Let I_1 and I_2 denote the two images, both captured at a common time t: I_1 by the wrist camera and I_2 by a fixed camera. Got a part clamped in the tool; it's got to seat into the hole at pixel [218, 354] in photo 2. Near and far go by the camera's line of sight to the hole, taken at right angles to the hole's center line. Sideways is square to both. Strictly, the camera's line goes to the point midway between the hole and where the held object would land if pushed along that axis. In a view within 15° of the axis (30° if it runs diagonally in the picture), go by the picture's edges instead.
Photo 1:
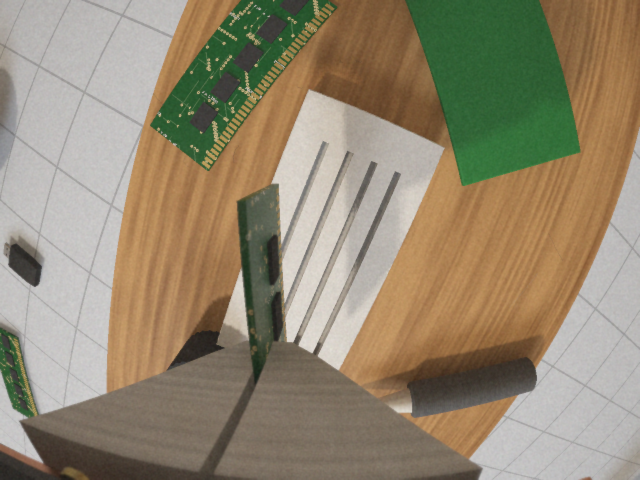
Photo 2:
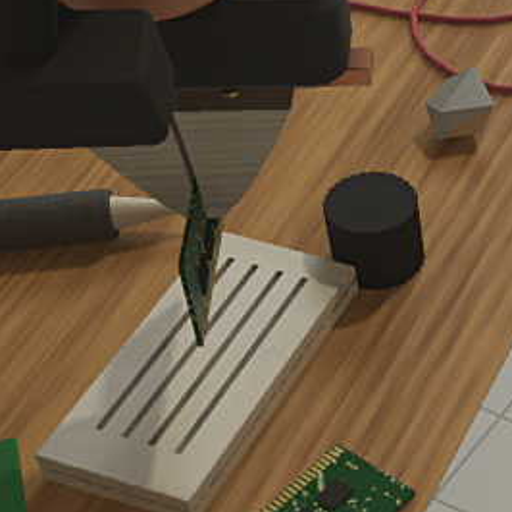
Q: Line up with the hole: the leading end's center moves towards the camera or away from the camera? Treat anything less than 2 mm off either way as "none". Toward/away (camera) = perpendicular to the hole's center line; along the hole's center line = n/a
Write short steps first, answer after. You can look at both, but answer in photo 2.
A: Photo 2: leading end at [217, 250], hole at [218, 354]
Photo 1: leading end at [283, 326], hole at [307, 256]
Let g be the gap along the axis, d the offset away from photo 2's camera, and s the offset to the right in photo 2
s ≈ 7.3 mm
In photo 2 it looks 30.1 mm out along the axis: 0.72 g + 0.7 d - 0.01 s = 30.1
In photo 1 it looks 20.8 mm out along the axis: 0.31 g + 0.82 d + 0.48 s = 20.8
Solving: g = 33.8 mm, d = 8.3 mm
Answer: Towards
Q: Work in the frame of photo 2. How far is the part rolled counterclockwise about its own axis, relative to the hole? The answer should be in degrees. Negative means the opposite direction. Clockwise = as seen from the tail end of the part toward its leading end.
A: +23
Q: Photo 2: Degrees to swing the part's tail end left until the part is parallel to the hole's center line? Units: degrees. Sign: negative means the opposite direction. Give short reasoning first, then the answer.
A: Leading end at [217, 250]
10 mm back along its center line: [211, 226]
If it were straight, that would be at [210, 225]
The difference has a component of 0.7 px right
At about 3.47 px/mm, that's 0.7 / 3.47 = 0.2 mm
Its tail end leans asin(0.2 / 10) = 1° that way, so its leading end points left
Answer: +1
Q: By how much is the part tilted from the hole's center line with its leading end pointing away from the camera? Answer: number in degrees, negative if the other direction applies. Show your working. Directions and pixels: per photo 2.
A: Leading end at [217, 250]
10 mm back along its center line: [211, 226]
If it were straight, that would be at [210, 225]
The difference has a component of 0.5 px towards the camera
At about 2.22 px/mm, that's 0.5 / 2.22 = 0.2 mm
Its tail end leans asin(0.2 / 10) = 1° that way, so its leading end points away from the camera
Answer: +1
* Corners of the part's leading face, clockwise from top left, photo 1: [272, 190], [279, 190], [293, 424], [289, 424]
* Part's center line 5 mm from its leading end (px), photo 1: [280, 335]
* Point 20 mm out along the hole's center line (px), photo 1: [302, 276]
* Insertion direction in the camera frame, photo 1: [0.03, -0.25, 0.97]
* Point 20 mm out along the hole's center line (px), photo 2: [206, 308]
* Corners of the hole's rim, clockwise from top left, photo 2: [275, 272], [282, 273], [155, 444], [148, 441]
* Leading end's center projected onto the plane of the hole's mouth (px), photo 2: [237, 331]
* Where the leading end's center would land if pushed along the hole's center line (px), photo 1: [295, 281]
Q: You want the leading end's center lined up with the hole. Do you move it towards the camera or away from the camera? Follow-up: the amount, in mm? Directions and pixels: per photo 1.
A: Towards, 10.7 mm
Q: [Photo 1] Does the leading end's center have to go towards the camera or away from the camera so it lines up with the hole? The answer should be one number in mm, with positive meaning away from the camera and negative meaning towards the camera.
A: -10.7
